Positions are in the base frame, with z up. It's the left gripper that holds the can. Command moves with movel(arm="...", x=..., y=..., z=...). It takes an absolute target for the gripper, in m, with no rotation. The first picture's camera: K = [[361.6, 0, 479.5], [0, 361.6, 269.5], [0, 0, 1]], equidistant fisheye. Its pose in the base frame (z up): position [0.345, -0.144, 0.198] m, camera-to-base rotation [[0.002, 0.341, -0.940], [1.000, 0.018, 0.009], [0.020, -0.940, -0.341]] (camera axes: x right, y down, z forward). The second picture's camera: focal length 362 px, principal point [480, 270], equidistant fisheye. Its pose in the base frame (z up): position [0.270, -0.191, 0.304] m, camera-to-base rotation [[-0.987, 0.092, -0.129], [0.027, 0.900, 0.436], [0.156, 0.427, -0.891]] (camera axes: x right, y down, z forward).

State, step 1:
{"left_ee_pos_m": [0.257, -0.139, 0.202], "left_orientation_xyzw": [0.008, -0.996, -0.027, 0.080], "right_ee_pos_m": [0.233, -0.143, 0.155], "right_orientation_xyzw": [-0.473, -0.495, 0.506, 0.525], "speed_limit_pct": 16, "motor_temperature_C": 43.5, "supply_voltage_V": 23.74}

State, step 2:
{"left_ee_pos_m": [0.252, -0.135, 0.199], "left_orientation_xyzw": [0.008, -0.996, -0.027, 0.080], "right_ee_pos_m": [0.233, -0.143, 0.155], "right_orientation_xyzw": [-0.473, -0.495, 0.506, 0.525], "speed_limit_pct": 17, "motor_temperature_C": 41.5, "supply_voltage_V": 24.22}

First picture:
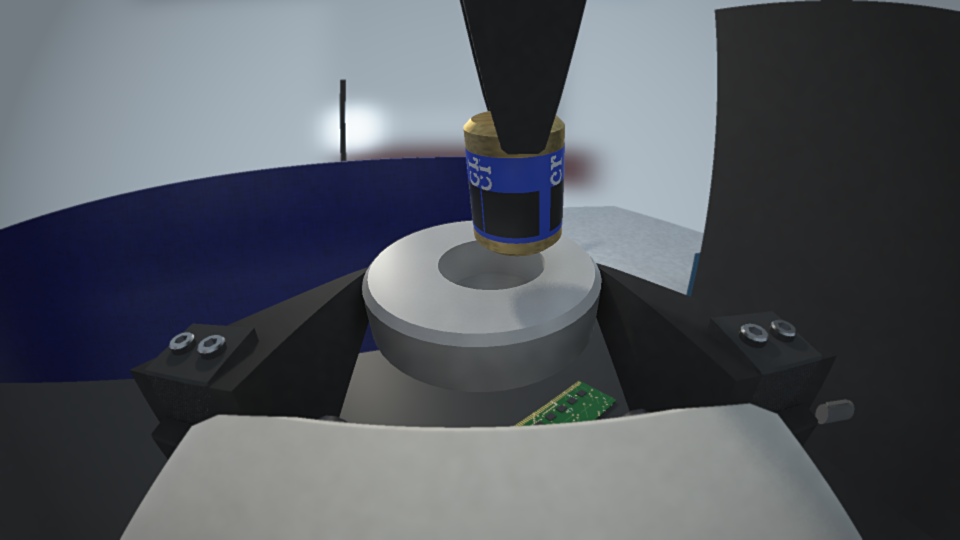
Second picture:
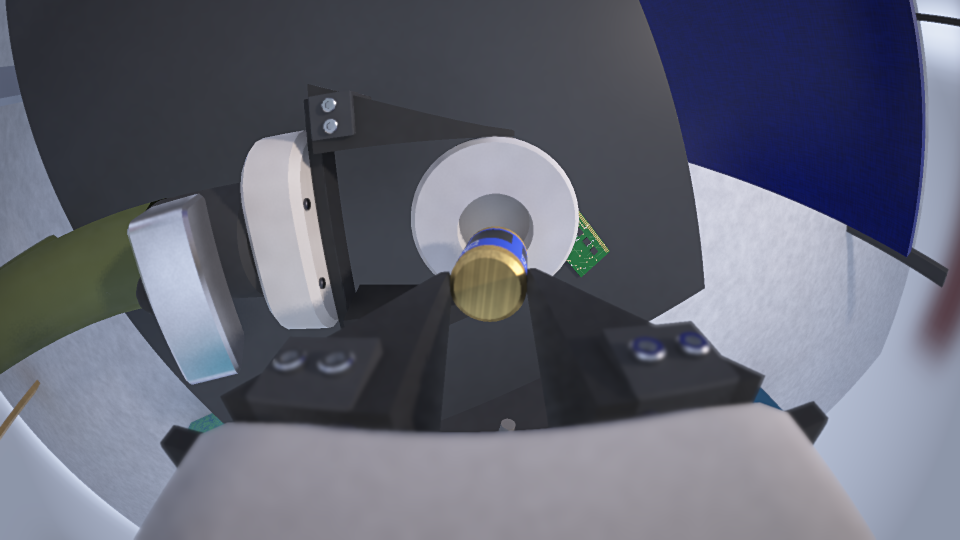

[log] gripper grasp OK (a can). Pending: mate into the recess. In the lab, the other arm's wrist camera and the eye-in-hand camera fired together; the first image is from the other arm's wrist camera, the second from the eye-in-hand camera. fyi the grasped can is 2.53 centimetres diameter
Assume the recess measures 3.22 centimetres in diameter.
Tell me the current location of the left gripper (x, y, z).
[0.252, -0.135, 0.199]
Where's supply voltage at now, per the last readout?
24.22 V
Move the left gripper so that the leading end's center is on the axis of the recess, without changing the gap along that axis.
movel(arm="left", x=0.252, y=-0.143, z=0.199)
